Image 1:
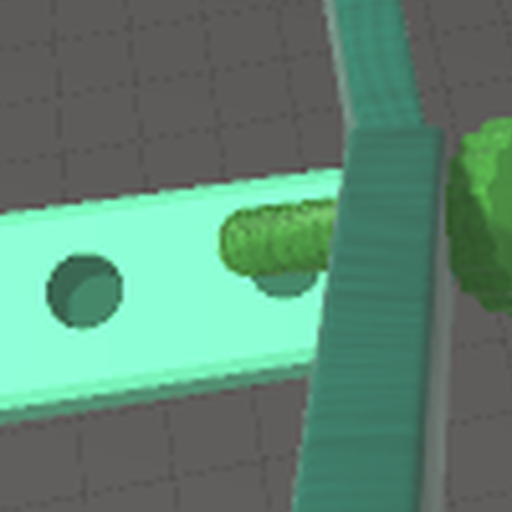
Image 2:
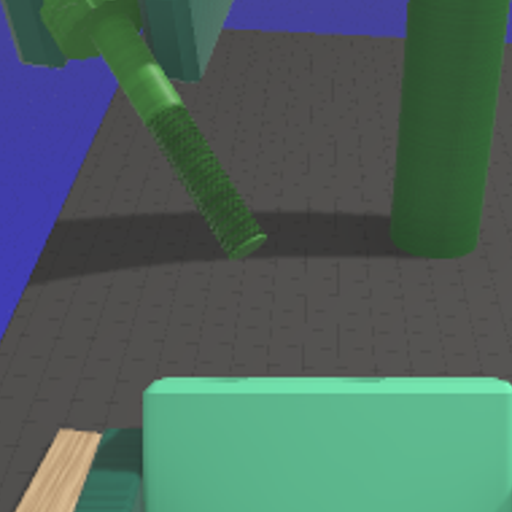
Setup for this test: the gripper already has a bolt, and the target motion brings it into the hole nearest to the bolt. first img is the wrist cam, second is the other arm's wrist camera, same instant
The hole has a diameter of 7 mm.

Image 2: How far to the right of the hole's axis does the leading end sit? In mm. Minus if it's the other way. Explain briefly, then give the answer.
Leading end at x=248, y=249, hole at x=221, y=379
Gap along the axis ≈ 17.2 mm
Pushed straight in, it lands at x=248, y=379
Its miss has a component of 27.3 px to the right
Scale that way ≈ 7.6 px/mm
Offset = 27.3 / 7.6 = 3.6 mm
Answer: 3.6
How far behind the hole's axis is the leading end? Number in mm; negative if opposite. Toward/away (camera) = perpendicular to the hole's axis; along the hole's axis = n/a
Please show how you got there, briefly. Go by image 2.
Leading end at x=248, y=249, hole at x=221, y=379
Gap along the axis ≈ 17.2 mm
Pushed straight in, it lands at x=248, y=379
Its miss has a component of 0.3 px toward the viewer
Scale that way ≈ 0.37 px/mm
Offset = 0.3 / 0.37 = 0.8 mm
Answer: -0.8
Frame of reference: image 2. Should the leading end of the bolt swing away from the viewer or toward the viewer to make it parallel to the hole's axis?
Away
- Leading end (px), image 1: x=244, y=242
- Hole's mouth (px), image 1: x=285, y=261
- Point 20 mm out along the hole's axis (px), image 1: x=289, y=240
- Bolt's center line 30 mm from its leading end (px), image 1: x=464, y=221
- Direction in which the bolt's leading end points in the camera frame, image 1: [-0.66, 0.16, 0.73]
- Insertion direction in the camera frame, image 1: [-0.15, 0.24, 0.96]
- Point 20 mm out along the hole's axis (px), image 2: x=221, y=228
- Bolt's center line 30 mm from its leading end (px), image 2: x=131, y=61
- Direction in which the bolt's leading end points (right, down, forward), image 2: [0.53, 0.84, -0.09]
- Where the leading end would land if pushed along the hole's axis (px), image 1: x=244, y=261
